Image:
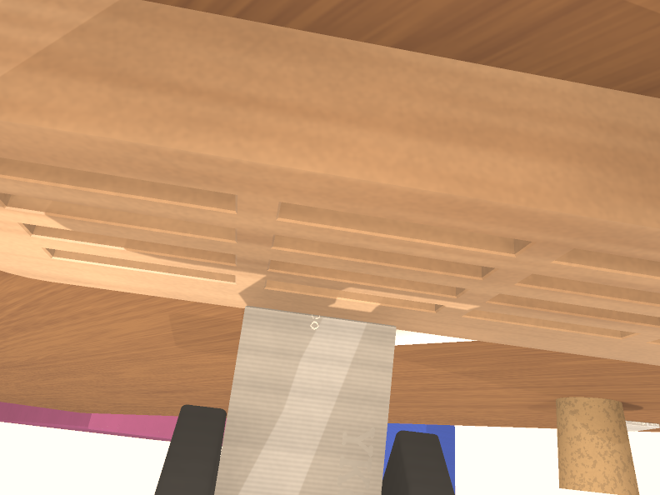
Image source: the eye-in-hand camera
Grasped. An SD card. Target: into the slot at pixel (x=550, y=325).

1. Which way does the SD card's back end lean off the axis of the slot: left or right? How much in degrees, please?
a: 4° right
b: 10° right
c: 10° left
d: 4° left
d
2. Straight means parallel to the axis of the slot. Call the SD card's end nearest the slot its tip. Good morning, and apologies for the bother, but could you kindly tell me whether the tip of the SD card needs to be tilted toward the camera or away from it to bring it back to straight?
Away
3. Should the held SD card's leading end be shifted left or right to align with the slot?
Right
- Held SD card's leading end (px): (321, 315)
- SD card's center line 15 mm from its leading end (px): (308, 416)
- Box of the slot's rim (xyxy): [463, 310, 639, 339]
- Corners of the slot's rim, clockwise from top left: (463, 316), (474, 310), (639, 333), (621, 339)
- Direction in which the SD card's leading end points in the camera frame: [0.13, -0.96, 0.26]
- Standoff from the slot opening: 1.5 mm
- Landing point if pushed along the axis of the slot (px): (322, 306)
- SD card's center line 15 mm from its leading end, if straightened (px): (310, 417)
